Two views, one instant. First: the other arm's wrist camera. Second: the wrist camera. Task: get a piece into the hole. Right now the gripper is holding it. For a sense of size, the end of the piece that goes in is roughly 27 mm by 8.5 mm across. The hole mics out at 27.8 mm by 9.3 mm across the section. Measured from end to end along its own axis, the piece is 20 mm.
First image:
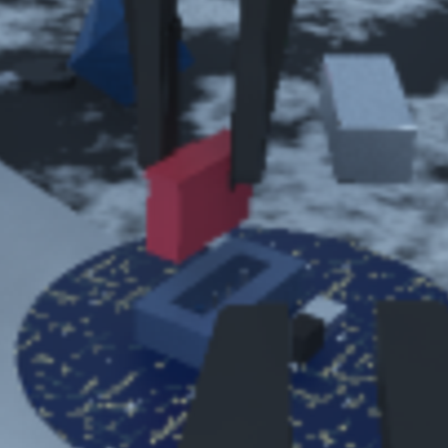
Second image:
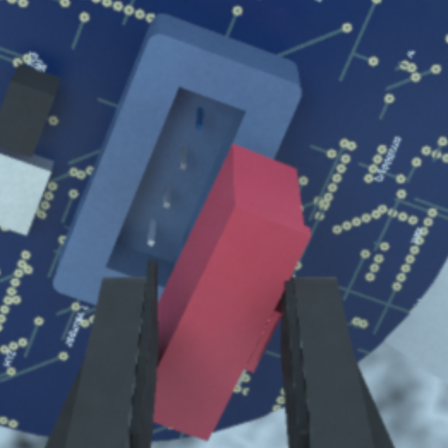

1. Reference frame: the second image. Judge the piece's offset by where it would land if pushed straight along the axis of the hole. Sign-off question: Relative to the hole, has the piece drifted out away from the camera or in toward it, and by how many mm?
Out away from the camera, 3.1 mm
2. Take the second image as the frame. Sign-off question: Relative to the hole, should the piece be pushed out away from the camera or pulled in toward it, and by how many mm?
In toward the camera, 3.1 mm
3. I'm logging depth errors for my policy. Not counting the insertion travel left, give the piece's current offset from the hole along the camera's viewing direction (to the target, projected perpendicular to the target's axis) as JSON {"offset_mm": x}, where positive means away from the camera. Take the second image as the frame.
{"offset_mm": 3.1}
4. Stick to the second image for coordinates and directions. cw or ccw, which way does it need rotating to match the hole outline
ccw
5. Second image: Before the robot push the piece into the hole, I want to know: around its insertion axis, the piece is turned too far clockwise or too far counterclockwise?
Too far clockwise
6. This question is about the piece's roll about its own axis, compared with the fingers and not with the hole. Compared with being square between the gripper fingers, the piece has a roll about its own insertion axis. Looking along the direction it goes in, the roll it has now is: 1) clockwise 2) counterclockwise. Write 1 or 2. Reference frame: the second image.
1
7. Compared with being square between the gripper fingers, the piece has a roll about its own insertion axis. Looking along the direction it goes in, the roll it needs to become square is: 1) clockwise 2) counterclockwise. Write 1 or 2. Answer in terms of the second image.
2
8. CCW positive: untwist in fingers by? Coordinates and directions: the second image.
+23°
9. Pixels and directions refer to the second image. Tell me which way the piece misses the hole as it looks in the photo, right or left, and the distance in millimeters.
Right, 6.2 millimeters
